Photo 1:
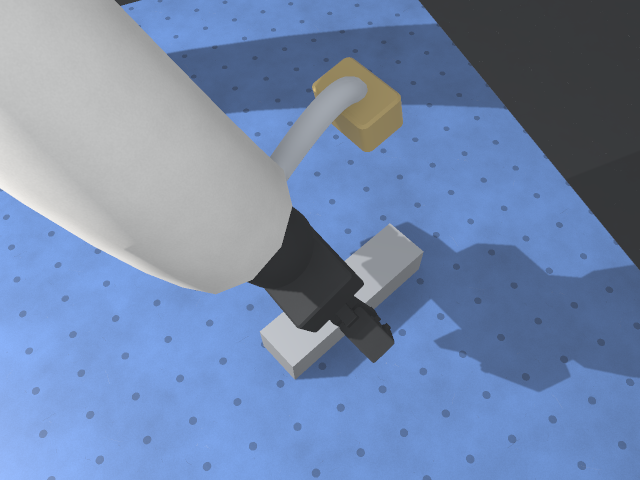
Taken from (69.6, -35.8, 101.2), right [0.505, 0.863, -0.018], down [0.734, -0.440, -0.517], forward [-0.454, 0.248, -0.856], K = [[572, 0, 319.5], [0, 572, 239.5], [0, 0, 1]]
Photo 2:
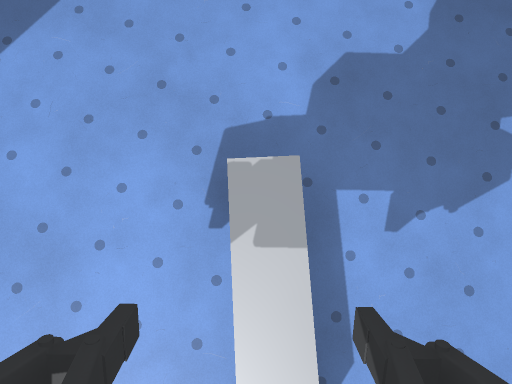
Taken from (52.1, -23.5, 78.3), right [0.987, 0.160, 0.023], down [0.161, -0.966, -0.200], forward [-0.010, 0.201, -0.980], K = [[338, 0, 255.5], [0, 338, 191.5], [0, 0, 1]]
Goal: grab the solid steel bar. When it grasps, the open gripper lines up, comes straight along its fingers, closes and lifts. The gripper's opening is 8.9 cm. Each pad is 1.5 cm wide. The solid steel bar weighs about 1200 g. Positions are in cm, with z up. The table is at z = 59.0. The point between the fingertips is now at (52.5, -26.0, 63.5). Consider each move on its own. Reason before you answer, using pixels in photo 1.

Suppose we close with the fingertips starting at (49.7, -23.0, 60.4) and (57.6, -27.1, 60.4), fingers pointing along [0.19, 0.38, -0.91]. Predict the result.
Open fingertips: (340, 250) and (349, 353)
Their height above the table: 1.4 cm
Way in: clear.
The fingers overlap it by 2.0 cm from their tips.
They meet a corner or a slope.
That's too steep for friction to hold.
Answer: It slips out of the fingers as they lift.

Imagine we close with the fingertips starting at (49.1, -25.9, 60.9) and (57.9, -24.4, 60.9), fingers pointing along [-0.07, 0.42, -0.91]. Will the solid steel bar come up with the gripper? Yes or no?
Open fingertips: (306, 258) and (382, 337)
Their height above the table: 1.9 cm
Way in: clear.
The fingers overlap it by 1.5 cm from their tips.
Width at the pads: 3.7 cm
Once gripped, the pads press on it head-on.
Weight: about 1200 g
Center of mass: (344, 298)
The pads can hold that.
Answer: Yes

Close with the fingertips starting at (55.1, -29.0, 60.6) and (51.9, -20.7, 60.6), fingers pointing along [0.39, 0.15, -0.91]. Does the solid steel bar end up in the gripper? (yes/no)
Open fingertips: (310, 338) and (379, 256)
Their height above the table: 1.6 cm
Way in: a finger hits the solid steel bar at (288, 327).
Answer: no

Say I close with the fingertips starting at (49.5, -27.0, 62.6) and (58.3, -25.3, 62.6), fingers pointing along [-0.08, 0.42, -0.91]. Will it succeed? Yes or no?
Open fingertips: (296, 257) and (376, 338)
Their height above the table: 3.6 cm
Way in: clear.
Between the pads: nothing. They close 0.4 cm short of it.
Answer: No

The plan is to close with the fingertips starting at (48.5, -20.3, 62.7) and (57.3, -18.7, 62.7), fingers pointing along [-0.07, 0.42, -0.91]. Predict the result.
Open fingertips: (363, 210) and (443, 285)
Their height above the table: 3.7 cm
Way in: clear.
Between the pads: nothing. They close 0.5 cm short of it.
Answer: The fingers miss it, and close on air.
